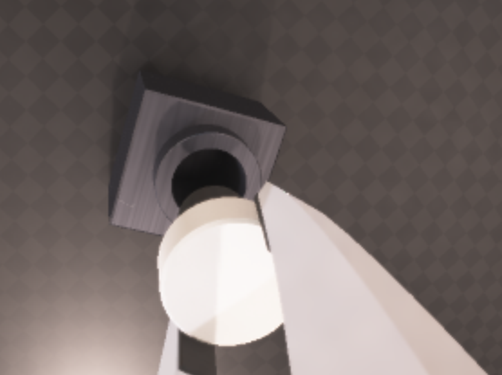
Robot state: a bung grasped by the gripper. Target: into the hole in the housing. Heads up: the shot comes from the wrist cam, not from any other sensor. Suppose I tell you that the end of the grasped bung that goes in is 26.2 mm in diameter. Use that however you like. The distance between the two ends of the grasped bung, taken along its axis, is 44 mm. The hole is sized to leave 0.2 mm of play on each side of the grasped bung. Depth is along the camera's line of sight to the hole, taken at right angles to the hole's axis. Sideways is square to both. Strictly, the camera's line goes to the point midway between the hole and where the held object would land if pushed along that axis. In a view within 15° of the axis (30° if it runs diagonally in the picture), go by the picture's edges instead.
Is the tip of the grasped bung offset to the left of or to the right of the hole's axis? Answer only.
Left
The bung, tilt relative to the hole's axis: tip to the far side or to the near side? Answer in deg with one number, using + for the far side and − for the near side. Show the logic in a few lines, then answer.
Tip at (213, 219)
30 mm back along its center line: (226, 262)
If it were straight, that would be at (230, 262)
The difference has a component of 2.2 px to the near side
At about 3.23 px/mm, that's 2.2 / 3.23 = 0.7 mm
Its tail end leans asin(0.7 / 30) = 1° that way, so its tip points to the far side
So: 1
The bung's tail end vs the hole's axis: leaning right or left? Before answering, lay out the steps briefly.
Tip at (213, 219)
30 mm back along its center line: (226, 262)
If it were straight, that would be at (230, 262)
The difference has a component of 4.0 px left
At about 3.69 px/mm, that's 4.0 / 3.69 = 1.1 mm
Its tail end leans asin(1.1 / 30) = 2° that way, so its tip points right
So: Left
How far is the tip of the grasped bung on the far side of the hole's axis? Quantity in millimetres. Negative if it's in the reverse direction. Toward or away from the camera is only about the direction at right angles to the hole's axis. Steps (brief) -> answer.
Tip at (213, 219), hole at (209, 185)
Gap along the axis ≈ 22.2 mm
Pushed straight in, it lands at (203, 195)
Its miss has a component of 7.0 px to the far side
Scale that way ≈ 2.68 px/mm
Offset = 7.0 / 2.68 = 2.6 mm
So: 2.6
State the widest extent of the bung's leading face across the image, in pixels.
72 px
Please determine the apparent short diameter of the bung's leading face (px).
66 px
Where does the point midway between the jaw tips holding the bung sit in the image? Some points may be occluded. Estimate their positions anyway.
(232, 260)
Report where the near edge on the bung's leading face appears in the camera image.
(199, 188)
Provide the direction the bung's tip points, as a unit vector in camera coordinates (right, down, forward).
[-0.07, -0.37, 0.93]
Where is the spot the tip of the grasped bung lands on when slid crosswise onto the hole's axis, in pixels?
(219, 208)
